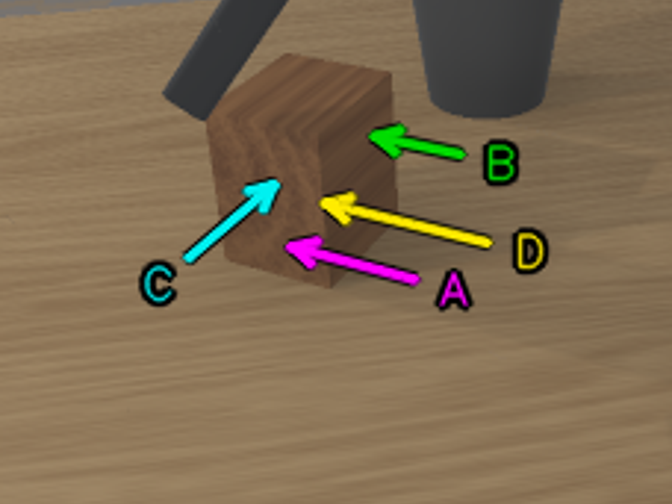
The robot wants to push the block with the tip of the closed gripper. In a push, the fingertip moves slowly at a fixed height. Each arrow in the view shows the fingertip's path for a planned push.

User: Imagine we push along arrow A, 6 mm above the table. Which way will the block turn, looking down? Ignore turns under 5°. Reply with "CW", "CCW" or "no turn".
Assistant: CW
